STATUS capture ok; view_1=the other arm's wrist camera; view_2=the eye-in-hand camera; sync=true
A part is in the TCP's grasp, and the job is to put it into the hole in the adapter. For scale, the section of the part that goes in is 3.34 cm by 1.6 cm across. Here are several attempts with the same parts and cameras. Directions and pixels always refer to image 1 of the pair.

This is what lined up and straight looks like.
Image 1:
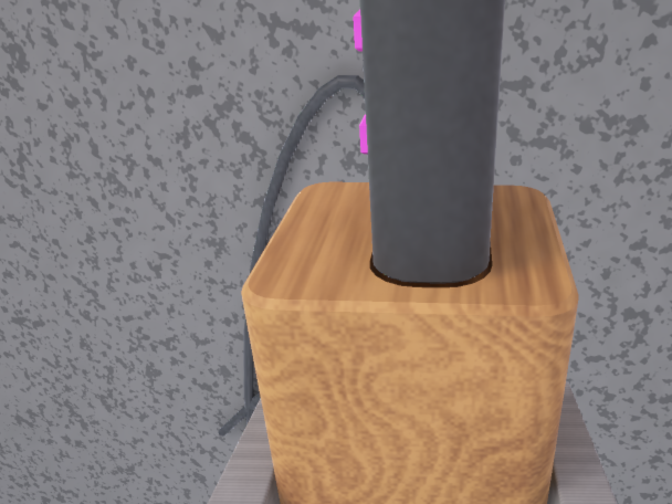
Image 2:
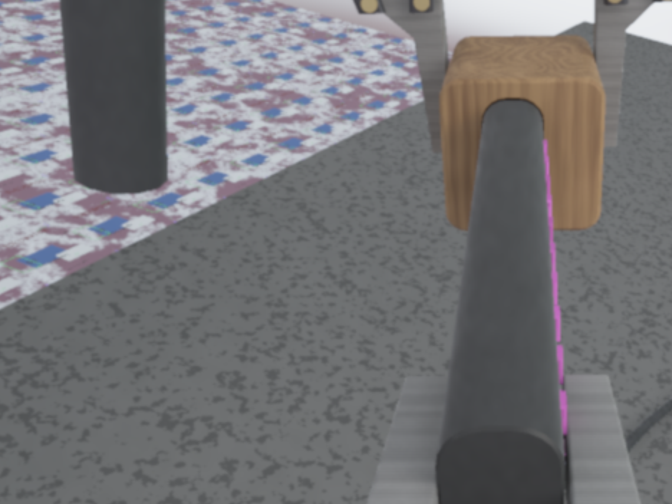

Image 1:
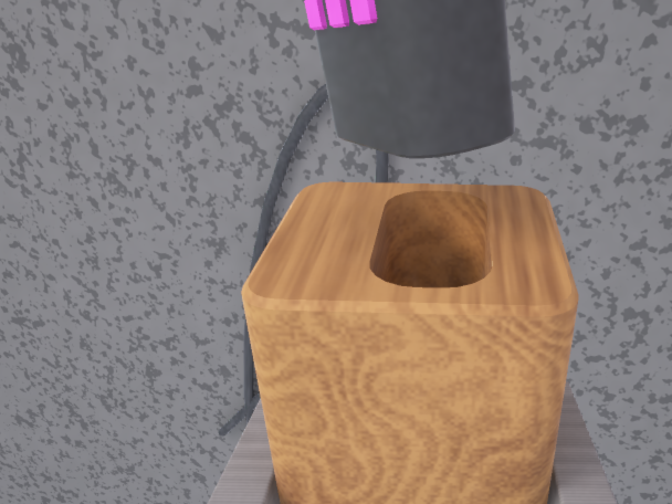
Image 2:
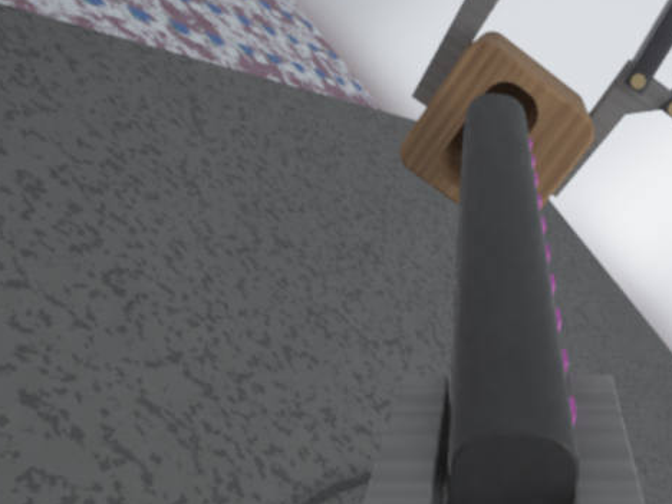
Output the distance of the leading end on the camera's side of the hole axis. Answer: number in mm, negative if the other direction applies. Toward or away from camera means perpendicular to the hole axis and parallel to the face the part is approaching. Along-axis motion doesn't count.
-0.4

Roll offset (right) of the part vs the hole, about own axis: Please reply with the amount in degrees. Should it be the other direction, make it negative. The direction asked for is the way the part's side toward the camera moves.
31

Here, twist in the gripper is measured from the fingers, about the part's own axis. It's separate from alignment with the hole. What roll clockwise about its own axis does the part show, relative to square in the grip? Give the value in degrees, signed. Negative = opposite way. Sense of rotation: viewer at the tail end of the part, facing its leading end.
7
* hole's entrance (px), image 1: (433, 232)
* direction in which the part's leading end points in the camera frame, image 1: [0.14, 0.88, 0.46]
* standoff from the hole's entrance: 14.5 mm

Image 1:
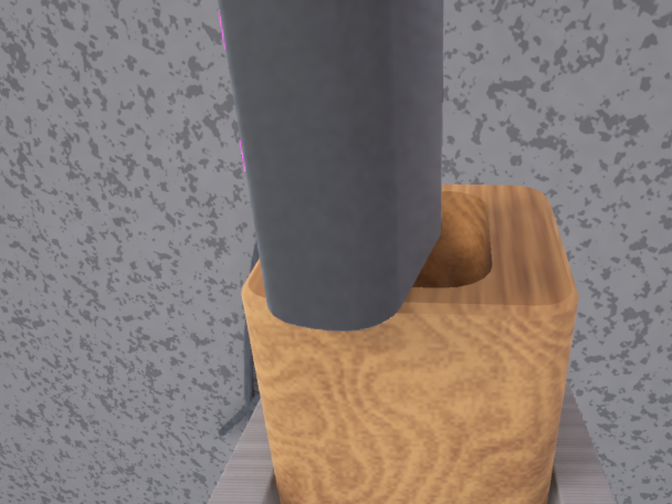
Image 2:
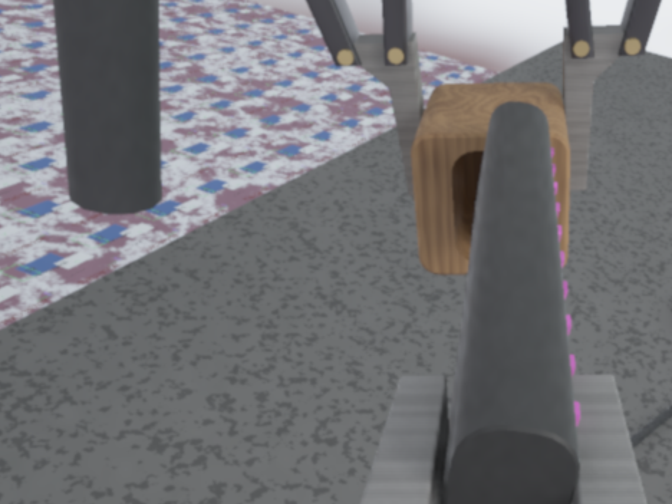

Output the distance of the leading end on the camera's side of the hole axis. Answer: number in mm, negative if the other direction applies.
14.0

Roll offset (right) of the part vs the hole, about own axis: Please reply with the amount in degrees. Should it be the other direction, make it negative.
-11

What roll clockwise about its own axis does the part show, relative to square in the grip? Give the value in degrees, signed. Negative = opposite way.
11
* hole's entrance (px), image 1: (433, 232)
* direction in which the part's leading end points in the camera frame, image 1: [0.00, 0.84, 0.55]
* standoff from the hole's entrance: 2.1 mm

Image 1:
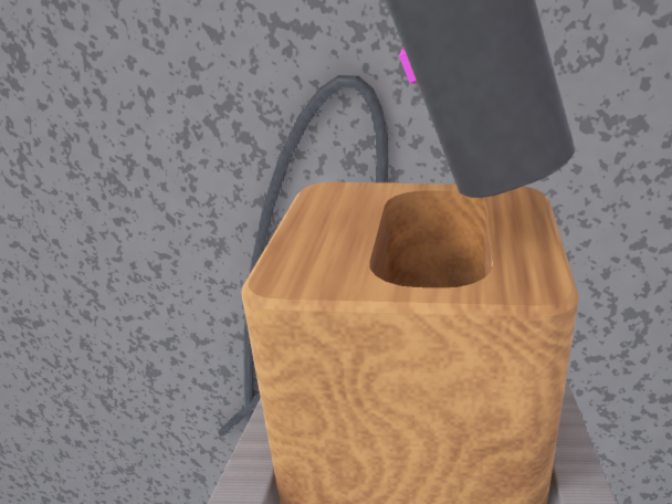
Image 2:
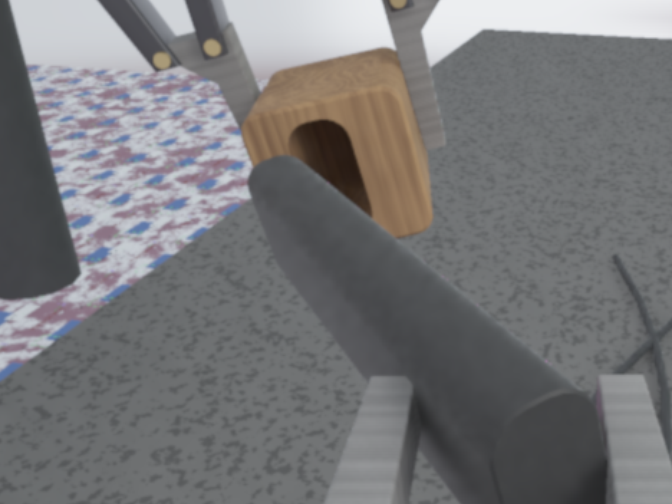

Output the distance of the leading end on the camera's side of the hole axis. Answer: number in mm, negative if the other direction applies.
-3.5

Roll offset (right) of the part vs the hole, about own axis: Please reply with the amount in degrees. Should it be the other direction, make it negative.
0

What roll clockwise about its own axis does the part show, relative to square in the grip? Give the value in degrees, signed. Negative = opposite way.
-12
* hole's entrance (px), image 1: (433, 232)
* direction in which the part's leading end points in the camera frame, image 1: [0.37, 0.79, 0.50]
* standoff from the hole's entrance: 12.1 mm

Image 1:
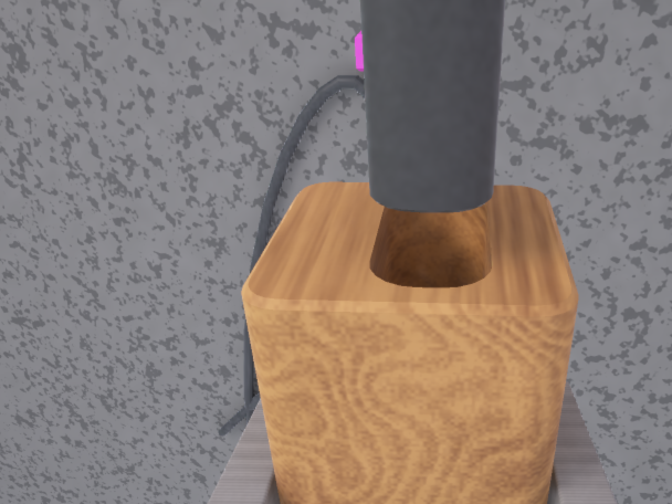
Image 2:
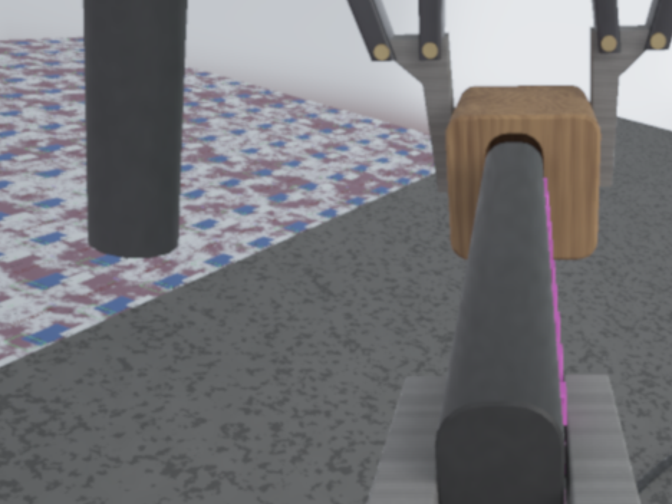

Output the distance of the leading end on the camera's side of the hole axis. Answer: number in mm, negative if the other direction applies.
0.0

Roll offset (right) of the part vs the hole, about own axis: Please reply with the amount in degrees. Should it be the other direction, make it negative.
0

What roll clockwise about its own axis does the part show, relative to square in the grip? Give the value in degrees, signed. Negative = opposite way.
0
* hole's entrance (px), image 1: (433, 232)
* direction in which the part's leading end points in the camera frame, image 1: [-0.01, 0.83, 0.55]
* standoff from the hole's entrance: 10.0 mm
